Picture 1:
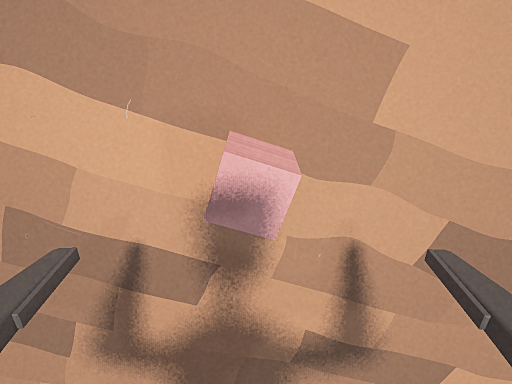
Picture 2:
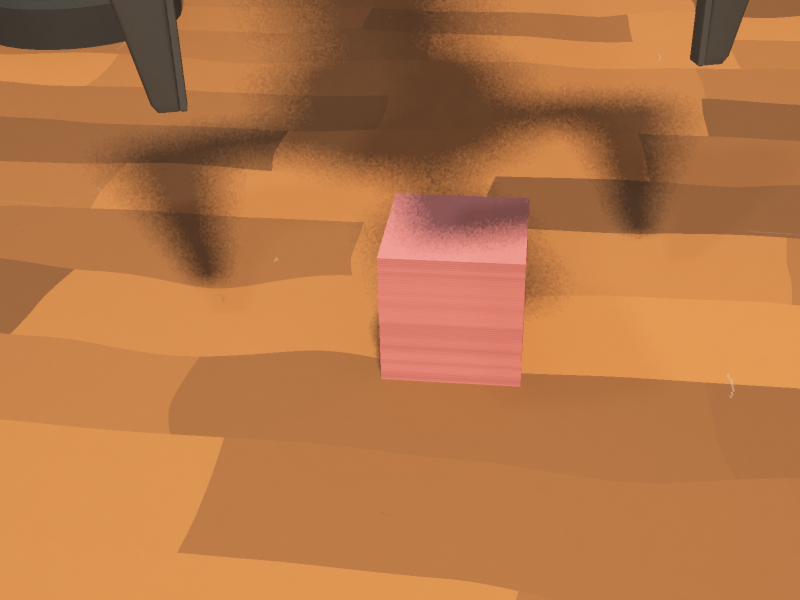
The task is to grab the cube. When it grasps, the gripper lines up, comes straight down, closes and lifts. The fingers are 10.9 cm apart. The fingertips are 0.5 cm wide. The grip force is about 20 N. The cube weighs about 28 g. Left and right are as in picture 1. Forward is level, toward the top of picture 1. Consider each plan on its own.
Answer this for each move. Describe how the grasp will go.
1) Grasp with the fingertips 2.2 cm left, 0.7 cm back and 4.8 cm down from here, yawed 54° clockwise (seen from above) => A finger catches its edge, and pushes it aside.
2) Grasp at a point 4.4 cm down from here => It's held firmly, and lifts cleanly.
